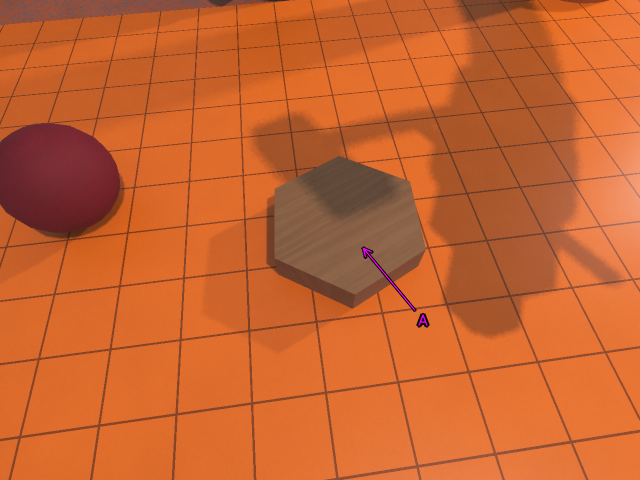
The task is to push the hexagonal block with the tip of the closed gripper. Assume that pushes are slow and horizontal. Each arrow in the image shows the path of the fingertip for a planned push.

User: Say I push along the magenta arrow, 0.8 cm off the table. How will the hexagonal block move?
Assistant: It slides along with almost no turn.
